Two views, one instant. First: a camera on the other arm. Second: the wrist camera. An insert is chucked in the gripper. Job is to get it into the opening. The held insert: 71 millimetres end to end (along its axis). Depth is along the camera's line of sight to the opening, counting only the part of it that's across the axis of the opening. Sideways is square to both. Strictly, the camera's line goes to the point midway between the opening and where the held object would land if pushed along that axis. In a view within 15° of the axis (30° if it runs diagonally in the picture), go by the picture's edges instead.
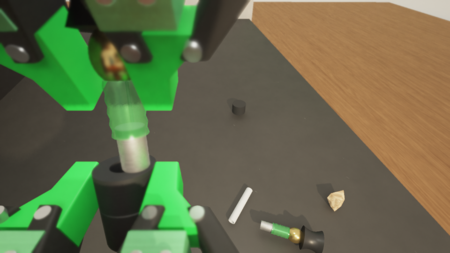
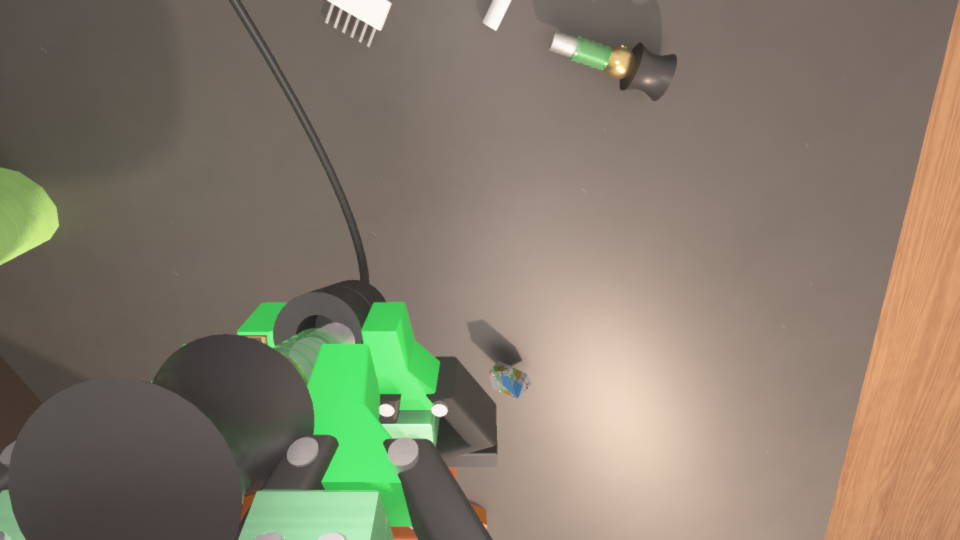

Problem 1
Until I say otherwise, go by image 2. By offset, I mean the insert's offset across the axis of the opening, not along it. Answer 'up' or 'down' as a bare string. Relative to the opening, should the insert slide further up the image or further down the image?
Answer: up
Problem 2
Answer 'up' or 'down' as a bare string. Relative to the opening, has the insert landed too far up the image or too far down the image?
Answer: down
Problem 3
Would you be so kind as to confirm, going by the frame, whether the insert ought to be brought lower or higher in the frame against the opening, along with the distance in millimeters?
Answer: Higher, 1 mm
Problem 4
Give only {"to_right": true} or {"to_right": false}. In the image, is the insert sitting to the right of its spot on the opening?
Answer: {"to_right": true}
